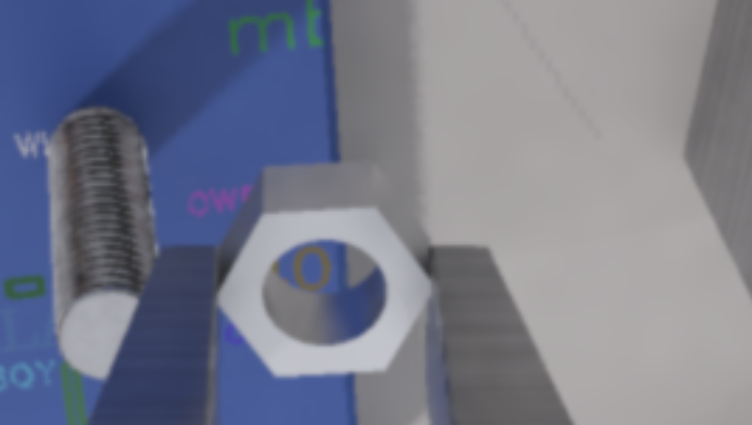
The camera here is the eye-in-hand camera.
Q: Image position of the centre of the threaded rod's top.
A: x=111, y=336
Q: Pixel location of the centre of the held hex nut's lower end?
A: x=323, y=241
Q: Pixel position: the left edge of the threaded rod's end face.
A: x=57, y=344
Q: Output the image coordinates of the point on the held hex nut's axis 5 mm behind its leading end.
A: x=324, y=292
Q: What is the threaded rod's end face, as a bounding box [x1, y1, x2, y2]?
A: [57, 290, 164, 381]
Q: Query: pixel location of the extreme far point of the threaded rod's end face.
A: x=118, y=380
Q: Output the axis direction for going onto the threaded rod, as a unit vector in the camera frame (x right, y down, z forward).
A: [-0.10, -0.48, 0.87]
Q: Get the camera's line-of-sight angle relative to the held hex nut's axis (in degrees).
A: 30.7 deg
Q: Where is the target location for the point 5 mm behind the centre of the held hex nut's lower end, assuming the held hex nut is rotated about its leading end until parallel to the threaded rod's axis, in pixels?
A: x=334, y=292
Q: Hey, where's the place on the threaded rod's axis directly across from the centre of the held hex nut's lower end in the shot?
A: x=113, y=361
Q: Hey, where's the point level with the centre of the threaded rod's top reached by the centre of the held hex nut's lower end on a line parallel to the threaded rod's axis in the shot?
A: x=318, y=218
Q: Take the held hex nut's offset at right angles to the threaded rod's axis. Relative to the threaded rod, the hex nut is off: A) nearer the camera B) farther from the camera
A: A
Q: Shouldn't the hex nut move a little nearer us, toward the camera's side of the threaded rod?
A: No
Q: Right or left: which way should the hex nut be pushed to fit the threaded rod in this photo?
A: It should be pushed to the left.
